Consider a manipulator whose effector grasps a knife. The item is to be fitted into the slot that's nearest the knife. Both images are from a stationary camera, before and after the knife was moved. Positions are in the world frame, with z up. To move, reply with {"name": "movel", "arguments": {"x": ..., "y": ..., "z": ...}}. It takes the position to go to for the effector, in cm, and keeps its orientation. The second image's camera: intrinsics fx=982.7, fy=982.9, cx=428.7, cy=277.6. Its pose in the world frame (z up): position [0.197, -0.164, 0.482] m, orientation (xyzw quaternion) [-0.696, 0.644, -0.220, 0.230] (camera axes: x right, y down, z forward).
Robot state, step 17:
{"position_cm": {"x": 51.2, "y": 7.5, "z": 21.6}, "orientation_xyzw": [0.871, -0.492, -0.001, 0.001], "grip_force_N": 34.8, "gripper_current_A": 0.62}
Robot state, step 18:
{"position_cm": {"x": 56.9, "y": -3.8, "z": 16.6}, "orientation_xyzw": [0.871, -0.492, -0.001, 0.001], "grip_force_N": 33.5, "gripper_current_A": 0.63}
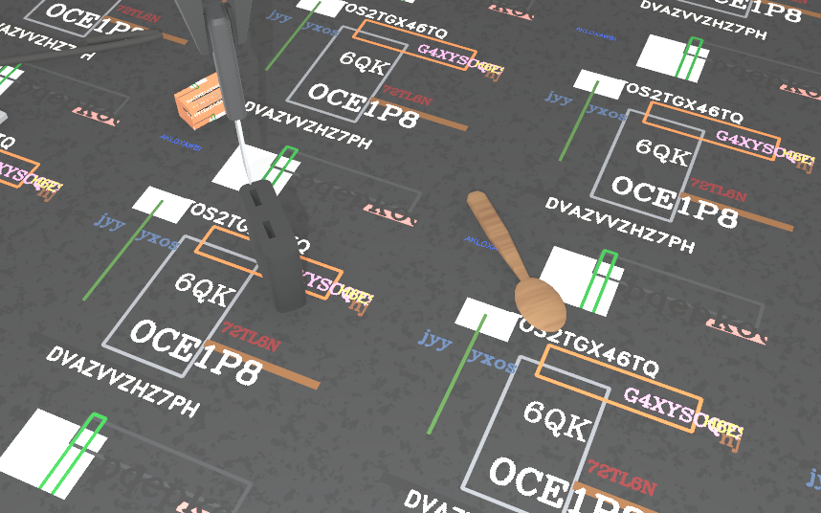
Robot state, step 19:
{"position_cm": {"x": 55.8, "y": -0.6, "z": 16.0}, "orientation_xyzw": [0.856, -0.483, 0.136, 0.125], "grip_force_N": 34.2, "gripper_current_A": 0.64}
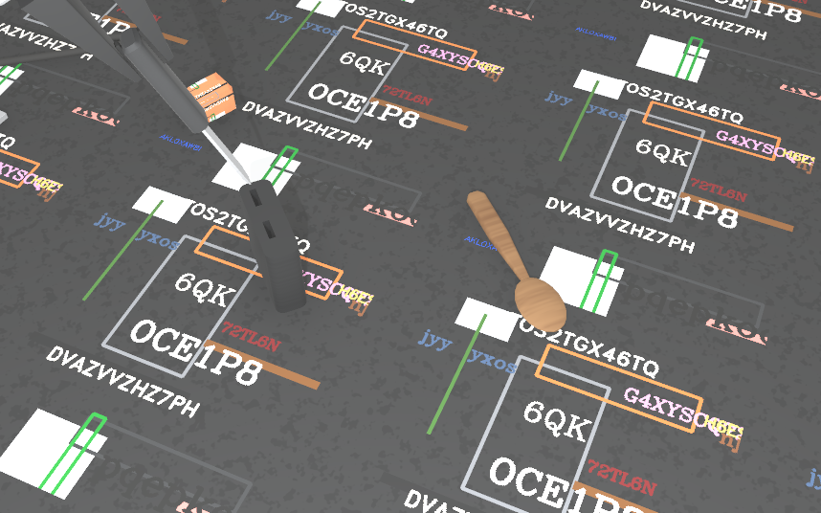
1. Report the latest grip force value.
34.2 N

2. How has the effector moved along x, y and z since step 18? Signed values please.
{"x": -1.1, "y": 3.2, "z": -0.6}

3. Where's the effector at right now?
{"x": 55.8, "y": -0.6, "z": 16.0}
